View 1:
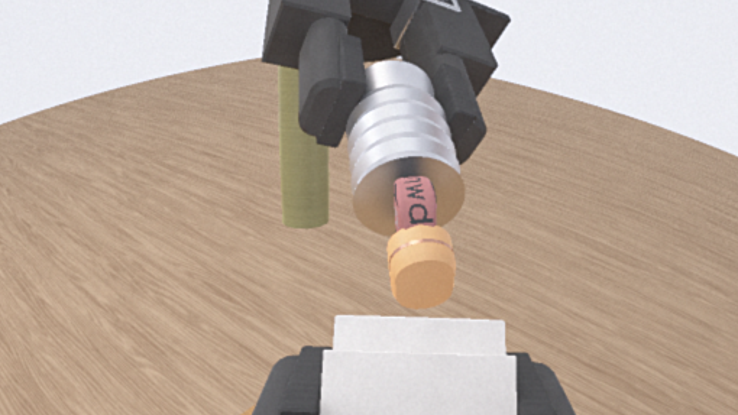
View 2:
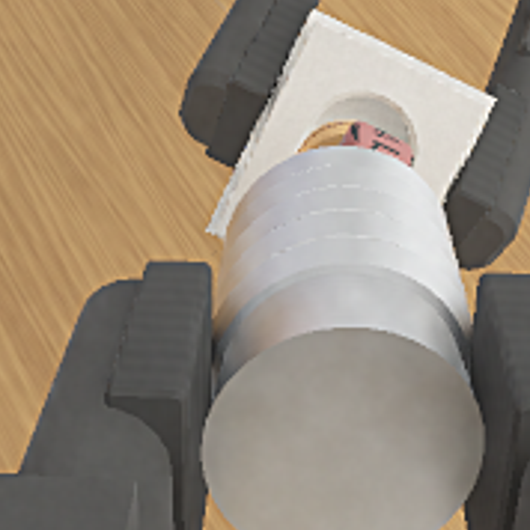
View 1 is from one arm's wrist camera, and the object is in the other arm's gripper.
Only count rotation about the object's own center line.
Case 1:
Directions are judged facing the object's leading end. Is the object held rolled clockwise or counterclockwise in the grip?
Counterclockwise

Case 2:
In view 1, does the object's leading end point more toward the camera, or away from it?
Toward

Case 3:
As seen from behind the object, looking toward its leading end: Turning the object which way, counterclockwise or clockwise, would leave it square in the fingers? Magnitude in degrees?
Counterclockwise, 25°

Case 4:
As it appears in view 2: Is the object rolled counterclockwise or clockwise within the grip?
Clockwise

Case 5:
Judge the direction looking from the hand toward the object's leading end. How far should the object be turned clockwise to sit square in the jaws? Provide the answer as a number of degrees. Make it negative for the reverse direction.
-25
